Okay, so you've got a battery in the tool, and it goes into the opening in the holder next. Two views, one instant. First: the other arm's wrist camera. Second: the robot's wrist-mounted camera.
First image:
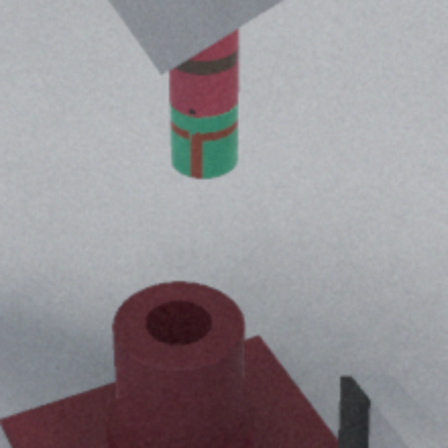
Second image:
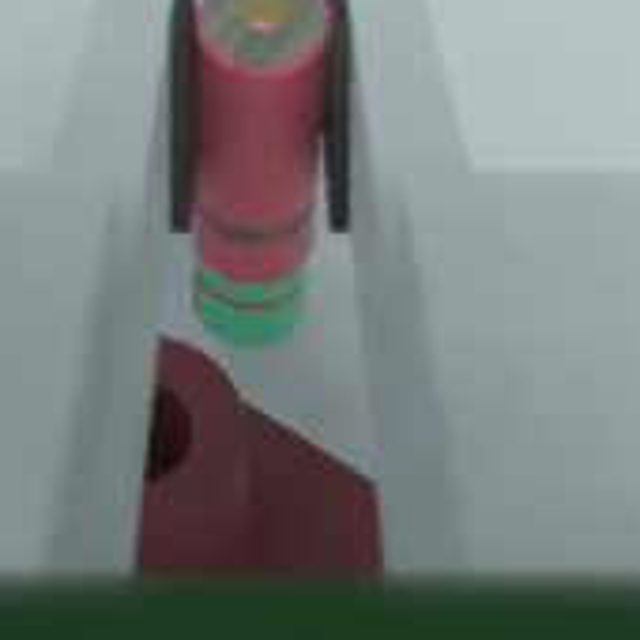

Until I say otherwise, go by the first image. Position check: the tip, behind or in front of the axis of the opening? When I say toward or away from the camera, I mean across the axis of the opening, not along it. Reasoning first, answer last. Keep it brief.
The first image: tip at (204,162), opening at (178,322)
The second image: tip at (251,298), opening at (136,432)
Let g be the gap along the axis, d the offset away from the first image's camera, and s the offset to the right in the first image
s ≈ 4.3 mm
In the first image it looks 25.2 mm out along the axis: 0.74 g + 0.67 d - 0.01 s = 25.2
In the second image it looks 11.5 mm across the axis (right is positive): 0.91 d + 0.41 s = 11.5
Solving: g = 24.4 mm, d = 10.7 mm
Final answer: behind

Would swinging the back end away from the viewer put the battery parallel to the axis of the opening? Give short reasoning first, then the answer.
If it were straight, the battery would be seen about 55° from end-on
It's seen about 57° from end-on
Its back end leans 57 - 55 = 2° away from the viewer, so its tip points toward the viewer
Final answer: no

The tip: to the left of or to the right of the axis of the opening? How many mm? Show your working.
Tip at (204,162), opening at (178,322)
Gap along the axis ≈ 24.4 mm
Pushed straight in, it lands at (204,280)
Its miss has a component of 26.1 px to the right
Scale that way ≈ 6.02 px/mm
Offset = 26.1 / 6.02 = 4.3 mm
Final answer: 4.3 mm right

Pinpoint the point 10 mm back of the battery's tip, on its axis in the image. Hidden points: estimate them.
(203,107)

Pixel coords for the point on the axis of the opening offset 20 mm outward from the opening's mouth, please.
(176,226)

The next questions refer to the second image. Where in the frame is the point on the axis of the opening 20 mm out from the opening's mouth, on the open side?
(127,338)

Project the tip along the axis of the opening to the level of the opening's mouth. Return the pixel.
(252,415)
